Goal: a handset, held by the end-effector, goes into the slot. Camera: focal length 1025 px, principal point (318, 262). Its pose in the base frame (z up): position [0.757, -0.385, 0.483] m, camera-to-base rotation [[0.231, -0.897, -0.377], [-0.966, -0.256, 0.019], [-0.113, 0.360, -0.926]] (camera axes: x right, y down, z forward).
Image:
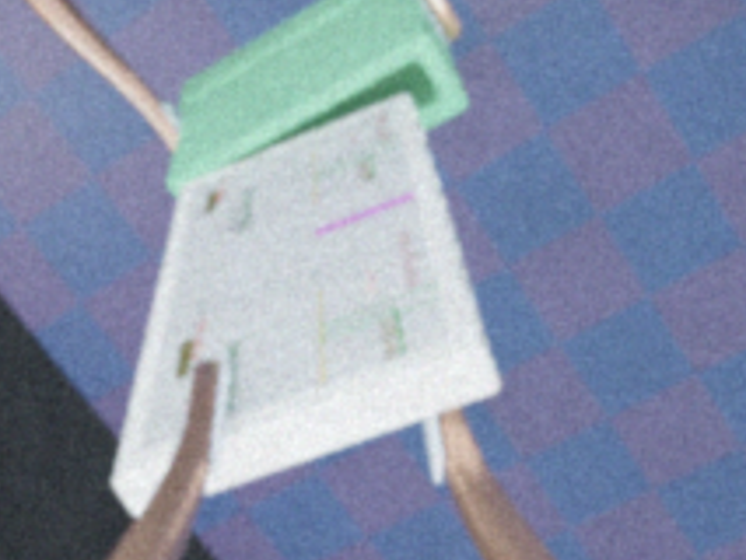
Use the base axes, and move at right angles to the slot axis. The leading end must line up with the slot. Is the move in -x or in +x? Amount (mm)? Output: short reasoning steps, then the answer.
Move right ≈ 4.0 mm, along [0.25, -0.96, -0.13]
Move away from the camera ≈ -2.2 mm, along [-0.95, -0.23, -0.20]
x: 4.0 × 0.25 + -2.2 × -0.95 = 3.1 mm
So: +x, 3.1 mm
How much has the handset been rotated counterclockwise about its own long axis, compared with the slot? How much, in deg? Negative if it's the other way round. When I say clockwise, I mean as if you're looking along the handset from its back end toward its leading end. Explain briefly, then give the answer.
Across its leading end, its midline runs from (189, 199) to (413, 108)
Matched to the slot, that would run from (198, 213) to (405, 93)
So it's rolled about 8° clockwise
So: -8
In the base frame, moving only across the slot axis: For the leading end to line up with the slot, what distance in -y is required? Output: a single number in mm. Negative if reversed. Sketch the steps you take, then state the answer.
Move right ≈ 4.0 mm, along [0.25, -0.96, -0.13]
Move away from the camera ≈ -2.2 mm, along [-0.95, -0.23, -0.20]
y: 4.0 × -0.96 + -2.2 × -0.23 = -3.3 mm
So: 3.3
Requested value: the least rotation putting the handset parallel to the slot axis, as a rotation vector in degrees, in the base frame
[1, -4, -1]
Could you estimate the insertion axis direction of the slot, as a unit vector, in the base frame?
[0.16, 0.18, -0.97]
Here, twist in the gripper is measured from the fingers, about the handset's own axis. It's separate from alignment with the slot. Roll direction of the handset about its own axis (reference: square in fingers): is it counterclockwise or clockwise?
counterclockwise
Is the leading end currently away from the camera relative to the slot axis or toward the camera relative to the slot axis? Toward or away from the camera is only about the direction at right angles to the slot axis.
away
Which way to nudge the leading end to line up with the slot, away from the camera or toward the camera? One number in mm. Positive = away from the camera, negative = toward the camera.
-2.2
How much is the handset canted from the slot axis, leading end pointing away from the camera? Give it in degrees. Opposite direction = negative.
4
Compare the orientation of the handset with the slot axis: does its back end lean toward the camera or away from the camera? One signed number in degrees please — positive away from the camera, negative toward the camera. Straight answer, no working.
-4
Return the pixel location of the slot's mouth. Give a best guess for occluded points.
(314, 144)
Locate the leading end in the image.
(299, 154)
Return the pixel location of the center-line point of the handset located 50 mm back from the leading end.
(300, 246)
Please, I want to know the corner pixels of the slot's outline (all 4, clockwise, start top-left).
(192, 187), (418, 58), (442, 99), (219, 222)
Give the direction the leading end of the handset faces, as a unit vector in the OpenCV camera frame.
[-0.02, -0.48, 0.88]
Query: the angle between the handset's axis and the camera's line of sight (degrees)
23 degrees
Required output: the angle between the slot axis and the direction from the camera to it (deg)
26 degrees
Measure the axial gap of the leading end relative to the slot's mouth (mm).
1.2 mm
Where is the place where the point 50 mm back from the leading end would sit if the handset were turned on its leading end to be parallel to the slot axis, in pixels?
(300, 261)
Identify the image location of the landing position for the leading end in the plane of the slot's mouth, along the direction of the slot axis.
(299, 152)
